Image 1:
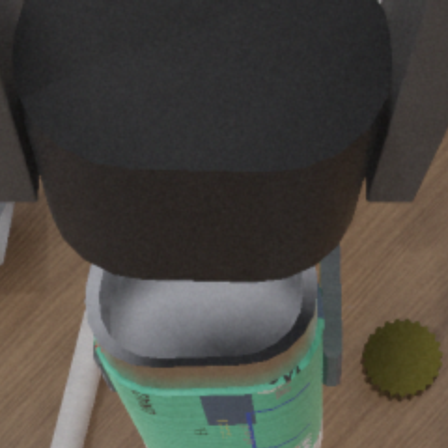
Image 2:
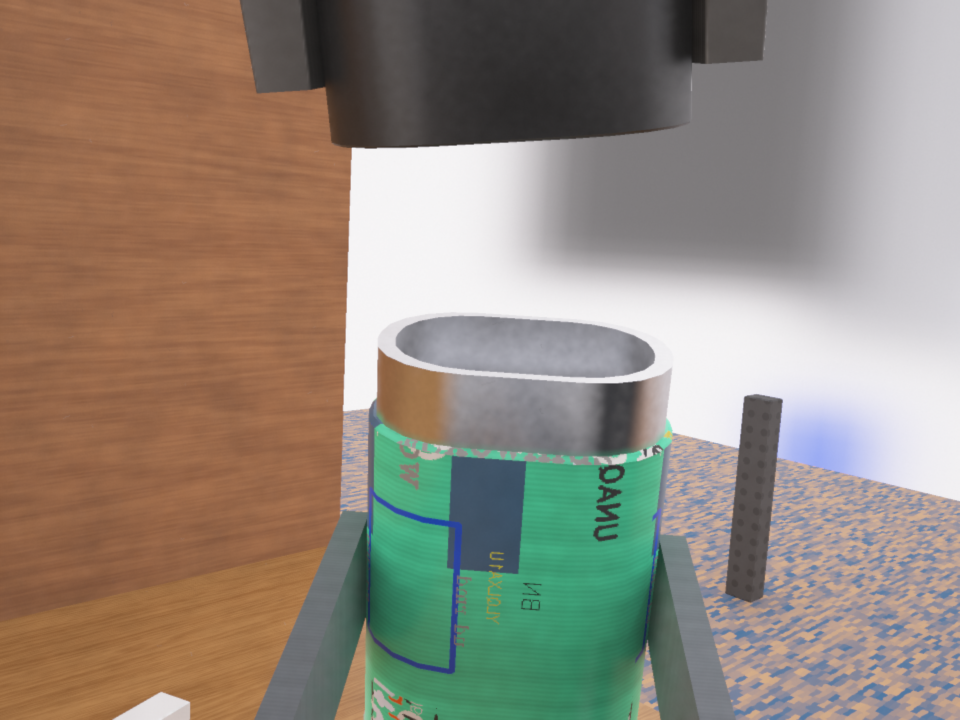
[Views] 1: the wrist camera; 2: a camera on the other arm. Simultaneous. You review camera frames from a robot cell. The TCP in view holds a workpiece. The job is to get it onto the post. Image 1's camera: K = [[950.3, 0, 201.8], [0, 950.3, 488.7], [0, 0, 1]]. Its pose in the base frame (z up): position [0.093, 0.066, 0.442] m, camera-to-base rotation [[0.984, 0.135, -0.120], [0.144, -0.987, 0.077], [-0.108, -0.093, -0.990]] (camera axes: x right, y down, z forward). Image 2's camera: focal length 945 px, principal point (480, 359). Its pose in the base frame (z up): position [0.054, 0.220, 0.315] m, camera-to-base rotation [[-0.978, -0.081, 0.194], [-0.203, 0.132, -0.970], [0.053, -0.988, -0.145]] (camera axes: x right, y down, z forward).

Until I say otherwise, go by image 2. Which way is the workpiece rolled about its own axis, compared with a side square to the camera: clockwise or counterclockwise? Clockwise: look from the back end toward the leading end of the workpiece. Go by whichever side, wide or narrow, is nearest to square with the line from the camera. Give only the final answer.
clockwise
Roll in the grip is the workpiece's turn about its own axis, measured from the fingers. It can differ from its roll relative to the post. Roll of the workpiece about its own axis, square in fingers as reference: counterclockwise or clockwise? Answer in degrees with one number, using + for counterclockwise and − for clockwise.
-2
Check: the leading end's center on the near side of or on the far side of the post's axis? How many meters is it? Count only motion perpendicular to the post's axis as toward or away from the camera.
near side, 0.0021 m
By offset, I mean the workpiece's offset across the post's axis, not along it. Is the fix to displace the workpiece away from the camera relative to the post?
Yes
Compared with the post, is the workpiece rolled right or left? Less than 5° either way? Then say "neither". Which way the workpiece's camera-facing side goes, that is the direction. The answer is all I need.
neither
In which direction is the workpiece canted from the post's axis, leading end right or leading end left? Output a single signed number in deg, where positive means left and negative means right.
-7
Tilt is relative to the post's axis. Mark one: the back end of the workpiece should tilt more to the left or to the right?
right
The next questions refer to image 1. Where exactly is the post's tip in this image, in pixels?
(200, 290)
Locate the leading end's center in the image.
(202, 180)
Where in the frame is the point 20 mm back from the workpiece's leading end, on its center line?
(202, 73)
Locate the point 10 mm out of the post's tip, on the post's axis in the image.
(191, 257)
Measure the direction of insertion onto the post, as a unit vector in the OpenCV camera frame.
[0.11, 0.27, 0.96]
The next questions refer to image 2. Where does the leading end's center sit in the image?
(510, 130)
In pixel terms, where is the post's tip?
(524, 344)
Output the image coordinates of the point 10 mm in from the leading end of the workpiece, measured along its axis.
(505, 36)
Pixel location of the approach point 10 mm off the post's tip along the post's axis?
(530, 263)
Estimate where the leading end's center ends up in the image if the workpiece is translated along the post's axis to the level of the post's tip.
(497, 347)
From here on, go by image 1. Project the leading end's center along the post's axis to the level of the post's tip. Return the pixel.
(221, 276)
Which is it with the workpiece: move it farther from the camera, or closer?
Move it closer to the camera, 1.4 mm.
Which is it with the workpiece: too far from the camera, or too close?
Too far from the camera, 1.4 mm.
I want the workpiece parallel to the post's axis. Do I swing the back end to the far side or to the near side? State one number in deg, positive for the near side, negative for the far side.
-2
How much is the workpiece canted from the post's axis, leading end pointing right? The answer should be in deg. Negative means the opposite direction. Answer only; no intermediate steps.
-6
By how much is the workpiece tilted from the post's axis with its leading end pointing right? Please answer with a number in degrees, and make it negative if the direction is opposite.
-6
